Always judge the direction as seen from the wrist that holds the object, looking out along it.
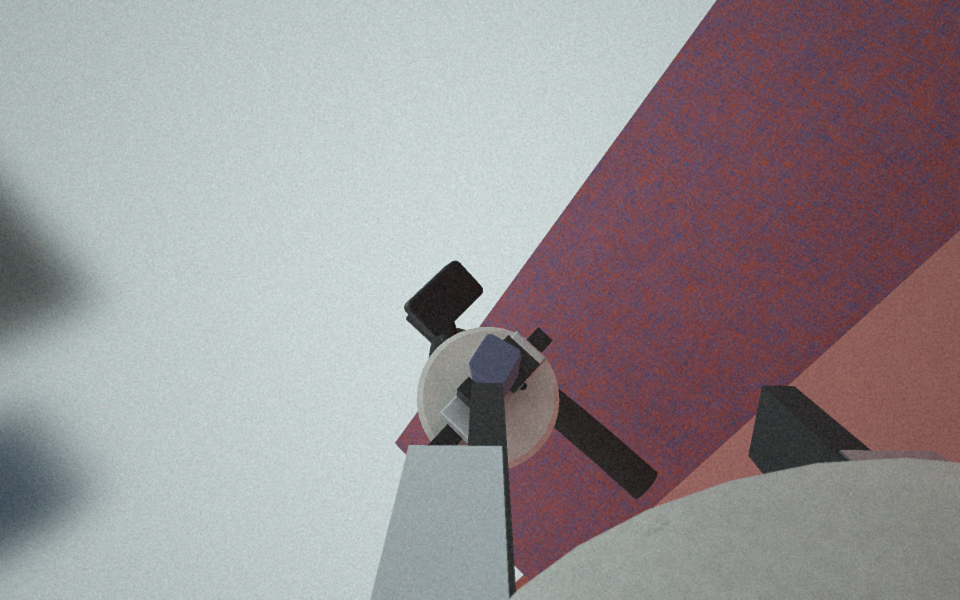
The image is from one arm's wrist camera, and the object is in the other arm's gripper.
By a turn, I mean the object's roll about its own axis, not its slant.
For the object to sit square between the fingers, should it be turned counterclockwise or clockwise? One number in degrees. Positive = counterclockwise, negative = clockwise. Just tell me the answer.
11
